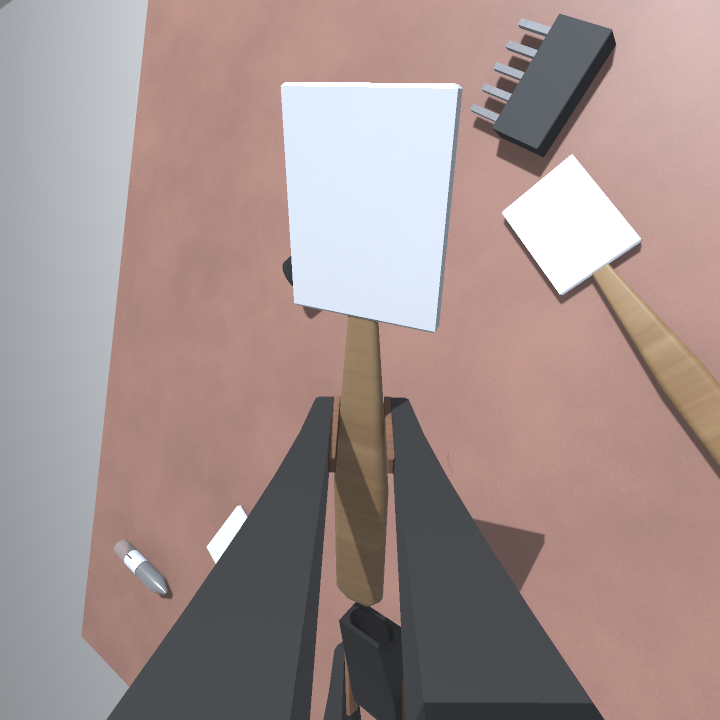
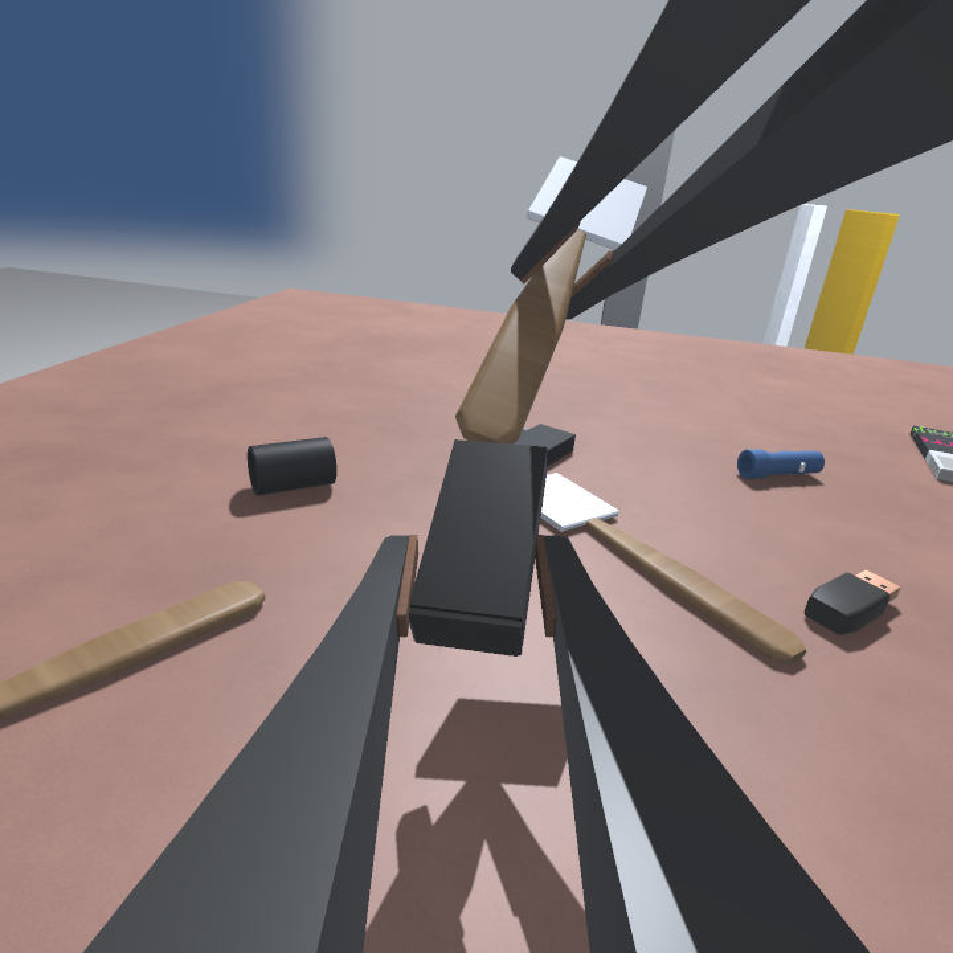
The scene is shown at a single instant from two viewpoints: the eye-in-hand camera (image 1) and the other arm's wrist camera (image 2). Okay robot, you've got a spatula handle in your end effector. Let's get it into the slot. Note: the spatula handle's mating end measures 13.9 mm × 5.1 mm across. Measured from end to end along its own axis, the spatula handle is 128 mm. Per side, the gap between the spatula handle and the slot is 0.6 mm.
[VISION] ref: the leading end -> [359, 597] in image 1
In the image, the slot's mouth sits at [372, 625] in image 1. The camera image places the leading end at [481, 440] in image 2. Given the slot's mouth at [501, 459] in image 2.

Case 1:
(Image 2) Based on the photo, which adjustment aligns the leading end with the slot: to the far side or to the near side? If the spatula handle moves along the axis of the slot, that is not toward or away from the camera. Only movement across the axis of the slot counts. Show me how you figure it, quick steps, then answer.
Image 2: leading end at [481, 440], slot at [501, 459]
Image 1: leading end at [359, 597], slot at [372, 625]
Let g be the gap along the axis, d the offset away from image 2's camera, and s the offset to the right in image 2
s ≈ -4.7 mm
In image 2 it looks 2.9 mm out along the axis: 0.74 g - 0.68 d - 0.02 s = 2.9
In image 1 it looks 7.3 mm out along the axis: 0.6 g + 0.65 d - 0.46 s = 7.3
Solving: g = 6.0 mm, d = 2.4 mm
So: near side
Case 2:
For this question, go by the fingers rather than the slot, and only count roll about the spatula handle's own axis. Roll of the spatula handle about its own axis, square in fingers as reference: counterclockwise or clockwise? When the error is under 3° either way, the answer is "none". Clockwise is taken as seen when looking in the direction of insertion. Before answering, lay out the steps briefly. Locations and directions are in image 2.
Across its leading end, its midline runs from [461, 432] to [500, 447]
Square in the fingers, that would run from [465, 427] to [496, 452]
So it's rolled about 25° clockwise
So: clockwise
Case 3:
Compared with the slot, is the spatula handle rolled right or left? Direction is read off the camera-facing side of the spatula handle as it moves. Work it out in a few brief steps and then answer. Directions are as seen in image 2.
Across its leading end, its midline runs from [461, 432] to [500, 447]
Matched to the slot, that would run from [461, 436] to [500, 443]
So it's rolled about 15° right
So: right
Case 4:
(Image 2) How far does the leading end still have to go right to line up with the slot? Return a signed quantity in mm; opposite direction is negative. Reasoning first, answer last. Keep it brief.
Leading end at [481, 440], slot at [501, 459]
Gap along the axis ≈ 6.1 mm
Pushed straight in, it lands at [475, 462]
Its miss has a component of 24.1 px left
Scale that way ≈ 5.16 px/mm
Offset = 24.1 / 5.16 = 4.7 mm
So: 4.7
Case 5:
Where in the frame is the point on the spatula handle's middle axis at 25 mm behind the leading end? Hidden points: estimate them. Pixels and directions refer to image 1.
[360, 537]
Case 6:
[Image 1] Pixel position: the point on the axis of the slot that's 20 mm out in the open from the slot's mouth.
[364, 574]
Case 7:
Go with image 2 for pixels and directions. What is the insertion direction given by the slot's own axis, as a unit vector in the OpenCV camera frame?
[-0.17, 0.74, -0.65]
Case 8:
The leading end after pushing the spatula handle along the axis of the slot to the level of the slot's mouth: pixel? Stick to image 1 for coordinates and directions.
[361, 612]
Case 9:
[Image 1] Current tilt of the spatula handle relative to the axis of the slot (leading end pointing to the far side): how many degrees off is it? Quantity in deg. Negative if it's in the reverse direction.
6
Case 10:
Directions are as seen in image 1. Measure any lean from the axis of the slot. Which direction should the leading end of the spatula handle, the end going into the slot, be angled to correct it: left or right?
right
